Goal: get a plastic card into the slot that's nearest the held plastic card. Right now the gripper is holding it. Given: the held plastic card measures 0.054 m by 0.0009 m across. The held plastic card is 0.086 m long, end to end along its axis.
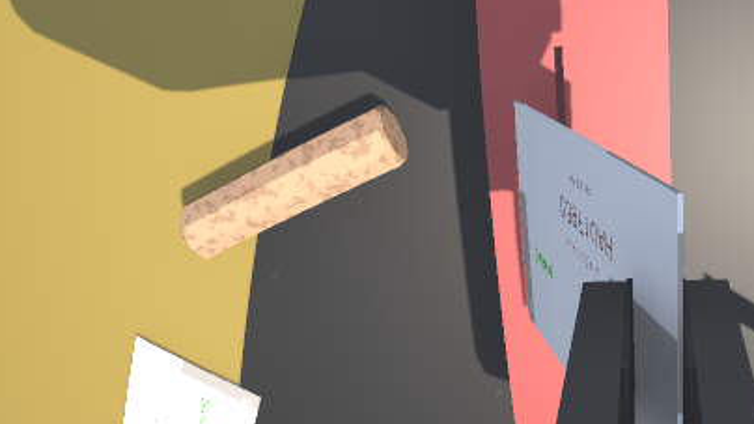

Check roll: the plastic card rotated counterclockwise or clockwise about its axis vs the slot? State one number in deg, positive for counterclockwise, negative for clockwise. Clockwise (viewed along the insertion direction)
-1
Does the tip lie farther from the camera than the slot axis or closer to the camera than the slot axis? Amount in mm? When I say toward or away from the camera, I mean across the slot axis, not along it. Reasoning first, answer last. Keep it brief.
Tip at [522, 213], slot at [563, 161]
Gap along the axis ≈ 4.1 mm
Pushed straight in, it lands at [524, 207]
Its miss has a component of 52.4 px farther from the camera
Scale that way ≈ 4.01 px/mm
Offset = 52.4 / 4.01 = 13.1 mm
=> 13.1 mm farther
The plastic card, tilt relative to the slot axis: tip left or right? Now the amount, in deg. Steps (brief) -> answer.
Tip at [522, 213]
50 mm back along its center line: [593, 288]
If it were straight, that would be at [501, 301]
The difference has a component of 88.6 px right
At about 5.6 px/mm, that's 88.6 / 5.6 = 15.8 mm
Its rear end leans asin(15.8 / 50) = 18° that way, so its tip points left
=> 18° left
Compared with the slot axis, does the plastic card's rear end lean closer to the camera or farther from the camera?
Closer
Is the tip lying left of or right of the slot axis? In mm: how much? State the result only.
7.4 mm left
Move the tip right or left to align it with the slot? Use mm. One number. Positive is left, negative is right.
-7.4
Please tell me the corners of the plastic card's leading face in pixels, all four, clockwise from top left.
[514, 106], [518, 106], [532, 311], [528, 311]
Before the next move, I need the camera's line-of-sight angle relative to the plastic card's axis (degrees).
22
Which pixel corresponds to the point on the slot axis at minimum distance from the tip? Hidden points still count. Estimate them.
[563, 166]
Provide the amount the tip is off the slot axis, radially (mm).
15.0
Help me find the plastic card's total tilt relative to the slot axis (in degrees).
19
